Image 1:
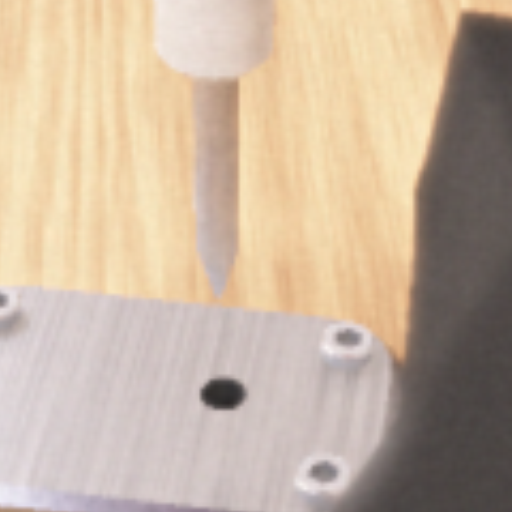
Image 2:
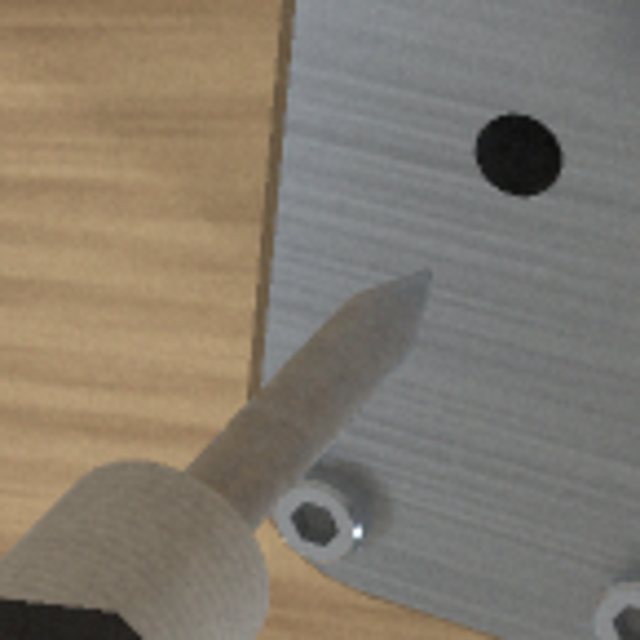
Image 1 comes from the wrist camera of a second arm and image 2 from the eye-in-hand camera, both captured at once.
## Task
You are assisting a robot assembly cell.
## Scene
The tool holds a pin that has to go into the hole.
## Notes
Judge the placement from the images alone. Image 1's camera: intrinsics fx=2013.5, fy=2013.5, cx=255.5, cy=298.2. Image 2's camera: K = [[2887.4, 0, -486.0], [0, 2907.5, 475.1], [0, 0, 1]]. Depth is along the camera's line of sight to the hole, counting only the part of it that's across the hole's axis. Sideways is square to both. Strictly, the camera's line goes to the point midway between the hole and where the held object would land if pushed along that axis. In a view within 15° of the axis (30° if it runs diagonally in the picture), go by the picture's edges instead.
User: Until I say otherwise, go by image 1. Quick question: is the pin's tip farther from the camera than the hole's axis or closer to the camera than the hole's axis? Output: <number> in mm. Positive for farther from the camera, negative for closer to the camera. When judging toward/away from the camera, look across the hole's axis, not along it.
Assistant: -1
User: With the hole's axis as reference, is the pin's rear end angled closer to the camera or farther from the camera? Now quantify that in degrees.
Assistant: 0 degrees
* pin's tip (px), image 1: x=218, y=296
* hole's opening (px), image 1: x=223, y=393
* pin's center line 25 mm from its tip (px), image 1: x=215, y=52
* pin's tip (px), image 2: x=427, y=274
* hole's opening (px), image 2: x=518, y=155
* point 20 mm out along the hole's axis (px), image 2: x=337, y=344
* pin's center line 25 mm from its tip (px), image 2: x=170, y=553
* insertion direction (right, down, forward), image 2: [0.61, -0.47, 0.64]
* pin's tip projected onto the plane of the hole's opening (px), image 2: x=532, y=163
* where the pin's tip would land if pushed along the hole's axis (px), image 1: x=219, y=399
